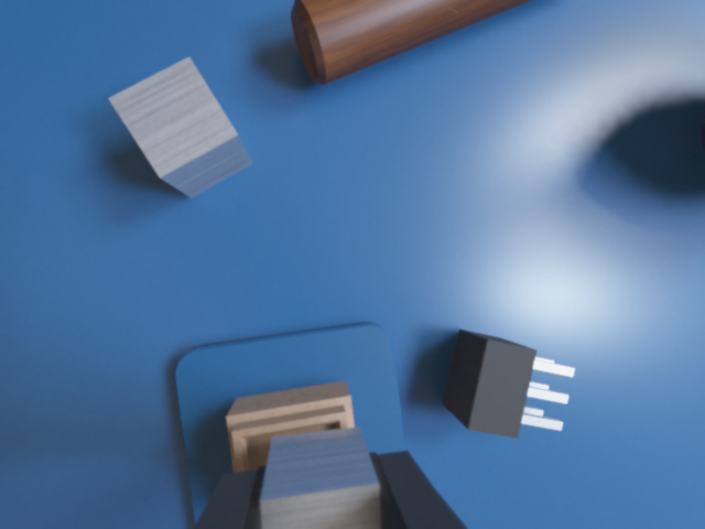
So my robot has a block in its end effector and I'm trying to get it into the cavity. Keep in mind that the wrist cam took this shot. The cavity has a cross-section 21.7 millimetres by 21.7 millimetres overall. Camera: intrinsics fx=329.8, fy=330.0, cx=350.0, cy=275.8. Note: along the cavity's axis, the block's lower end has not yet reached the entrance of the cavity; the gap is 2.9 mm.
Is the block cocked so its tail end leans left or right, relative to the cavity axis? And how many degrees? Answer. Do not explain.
right, 1°

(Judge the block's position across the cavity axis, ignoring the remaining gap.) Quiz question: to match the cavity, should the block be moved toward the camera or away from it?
Away from it

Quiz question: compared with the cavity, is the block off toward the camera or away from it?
Toward it

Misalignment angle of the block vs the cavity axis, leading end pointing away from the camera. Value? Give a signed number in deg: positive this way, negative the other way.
-1

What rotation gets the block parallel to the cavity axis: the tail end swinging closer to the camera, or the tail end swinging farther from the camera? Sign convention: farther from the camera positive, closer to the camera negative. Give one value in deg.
-1

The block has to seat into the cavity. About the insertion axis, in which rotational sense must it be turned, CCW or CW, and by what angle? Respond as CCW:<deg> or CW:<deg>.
CCW:4

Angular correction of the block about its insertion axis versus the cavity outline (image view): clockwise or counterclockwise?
counterclockwise

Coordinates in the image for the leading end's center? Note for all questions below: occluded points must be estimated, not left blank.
[318, 474]

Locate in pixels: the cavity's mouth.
[296, 476]

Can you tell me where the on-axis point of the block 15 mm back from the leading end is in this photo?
[322, 524]

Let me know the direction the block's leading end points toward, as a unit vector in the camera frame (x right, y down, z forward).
[-0.14, -0.03, 0.99]

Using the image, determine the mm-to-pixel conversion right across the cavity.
4.2

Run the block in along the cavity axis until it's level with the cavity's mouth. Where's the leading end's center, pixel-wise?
[318, 466]

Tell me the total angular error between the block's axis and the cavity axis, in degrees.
1°
